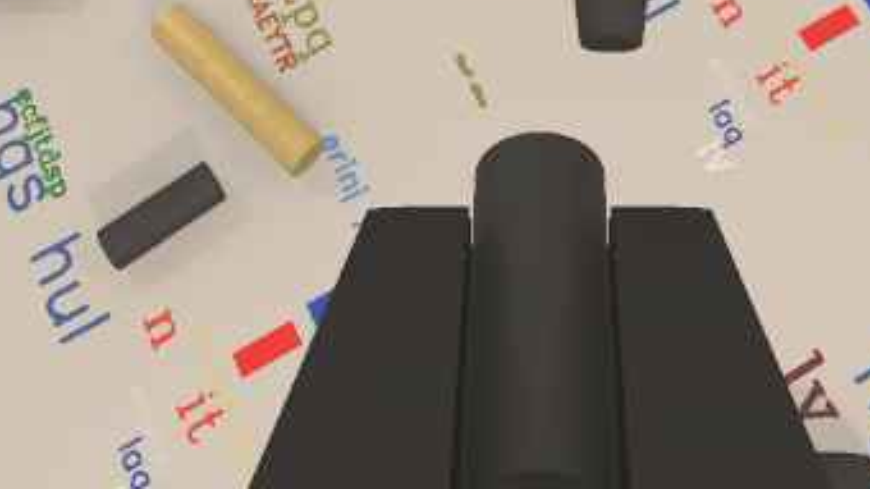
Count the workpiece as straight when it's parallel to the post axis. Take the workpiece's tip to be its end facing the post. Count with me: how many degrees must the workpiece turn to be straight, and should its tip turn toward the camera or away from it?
31 degrees, toward the camera.

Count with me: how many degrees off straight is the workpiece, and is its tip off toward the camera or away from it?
31 degrees, away from the camera.

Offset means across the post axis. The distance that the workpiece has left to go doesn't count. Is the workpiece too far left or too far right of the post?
left

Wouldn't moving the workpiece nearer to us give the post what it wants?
Yes

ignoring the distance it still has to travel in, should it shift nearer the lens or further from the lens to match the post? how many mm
nearer the lens, 4.2 mm
